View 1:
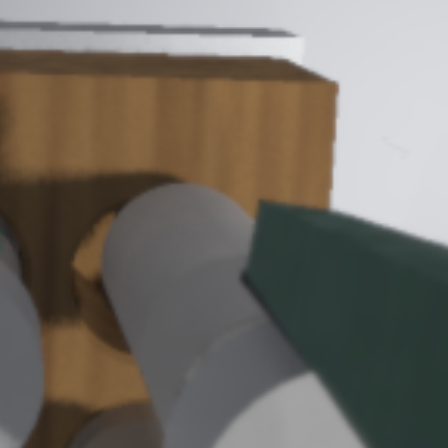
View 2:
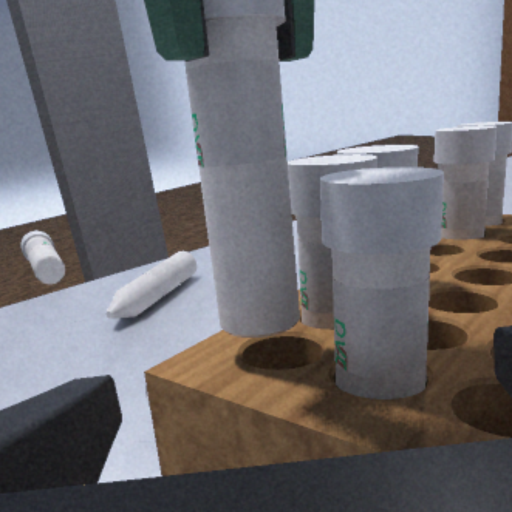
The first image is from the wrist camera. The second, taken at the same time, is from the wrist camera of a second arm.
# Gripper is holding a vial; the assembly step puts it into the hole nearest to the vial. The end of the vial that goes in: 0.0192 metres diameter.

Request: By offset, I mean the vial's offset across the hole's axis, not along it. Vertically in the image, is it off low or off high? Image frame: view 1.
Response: High

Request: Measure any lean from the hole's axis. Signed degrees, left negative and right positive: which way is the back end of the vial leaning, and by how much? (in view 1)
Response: +2°

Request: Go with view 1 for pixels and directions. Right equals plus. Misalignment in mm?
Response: 2.4 mm

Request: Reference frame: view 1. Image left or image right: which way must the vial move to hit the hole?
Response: Image left

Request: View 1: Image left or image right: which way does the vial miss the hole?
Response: Image right
